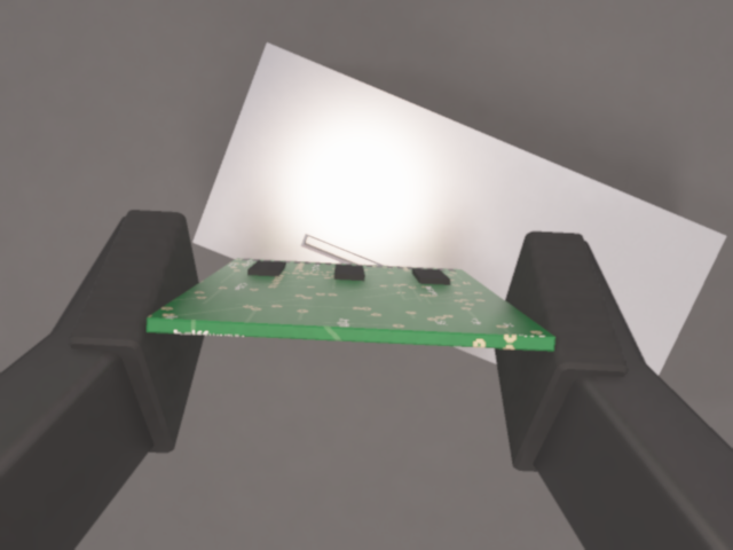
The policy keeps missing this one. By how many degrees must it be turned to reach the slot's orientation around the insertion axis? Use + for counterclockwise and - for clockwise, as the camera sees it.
-19°
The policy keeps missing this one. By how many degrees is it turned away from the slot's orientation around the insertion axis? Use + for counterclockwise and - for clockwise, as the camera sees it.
19°
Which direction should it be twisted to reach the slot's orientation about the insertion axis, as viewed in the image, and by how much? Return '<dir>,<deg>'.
clockwise,19
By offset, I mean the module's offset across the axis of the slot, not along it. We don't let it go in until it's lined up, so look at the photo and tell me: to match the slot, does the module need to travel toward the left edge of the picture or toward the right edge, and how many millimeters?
Toward the right edge, 11.0 mm
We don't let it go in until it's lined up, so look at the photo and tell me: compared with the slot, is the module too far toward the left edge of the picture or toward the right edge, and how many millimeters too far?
Toward the left edge, 11.0 mm
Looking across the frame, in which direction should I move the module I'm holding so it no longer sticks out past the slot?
To the right.
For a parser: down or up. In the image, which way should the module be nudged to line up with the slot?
down
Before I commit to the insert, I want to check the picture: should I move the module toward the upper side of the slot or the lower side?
Move it toward the lower side in the picture.
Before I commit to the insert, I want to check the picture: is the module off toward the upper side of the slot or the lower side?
It's off toward the upper side in the picture.
